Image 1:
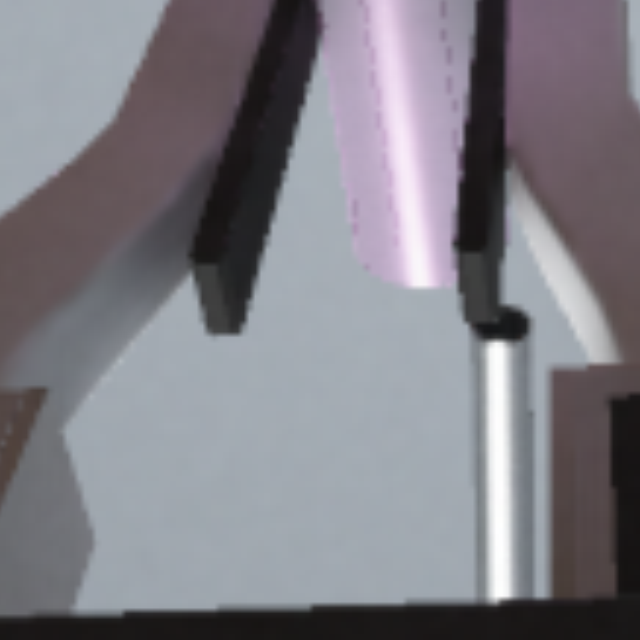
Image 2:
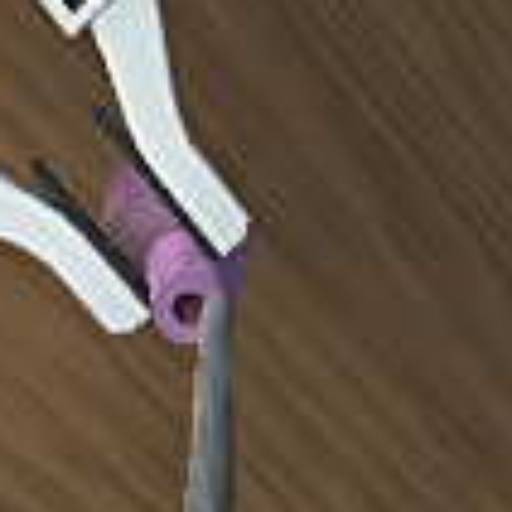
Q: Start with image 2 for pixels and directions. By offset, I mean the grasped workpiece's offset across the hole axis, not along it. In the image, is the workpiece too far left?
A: No
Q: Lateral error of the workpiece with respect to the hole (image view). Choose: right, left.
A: Right
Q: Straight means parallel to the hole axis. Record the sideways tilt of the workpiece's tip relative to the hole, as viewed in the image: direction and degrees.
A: Right, 5°
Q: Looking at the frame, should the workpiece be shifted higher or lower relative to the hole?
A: Lower
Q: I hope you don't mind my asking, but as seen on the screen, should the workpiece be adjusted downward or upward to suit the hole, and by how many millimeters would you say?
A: Downward, 2.0 mm
